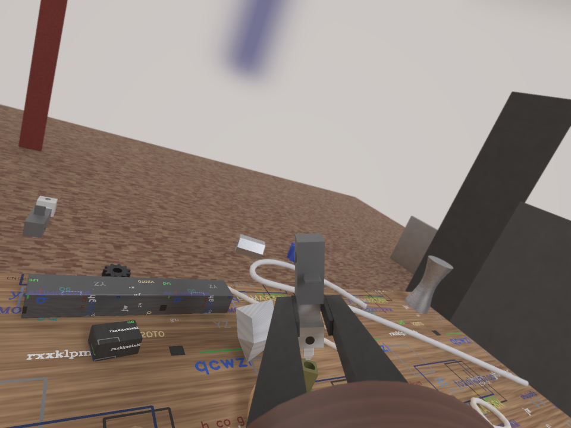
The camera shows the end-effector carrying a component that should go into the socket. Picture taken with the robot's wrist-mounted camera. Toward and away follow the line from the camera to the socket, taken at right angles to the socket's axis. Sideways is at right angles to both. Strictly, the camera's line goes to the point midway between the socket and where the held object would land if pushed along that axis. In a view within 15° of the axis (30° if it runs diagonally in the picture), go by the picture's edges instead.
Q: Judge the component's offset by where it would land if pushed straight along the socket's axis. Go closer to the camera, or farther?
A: Farther.
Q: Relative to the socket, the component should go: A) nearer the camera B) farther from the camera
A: B
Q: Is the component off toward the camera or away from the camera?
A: toward the camera
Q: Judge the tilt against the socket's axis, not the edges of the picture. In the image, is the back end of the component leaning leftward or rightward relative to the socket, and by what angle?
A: Leftward, 20°
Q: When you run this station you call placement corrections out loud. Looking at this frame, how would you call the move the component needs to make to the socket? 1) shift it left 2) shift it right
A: 2
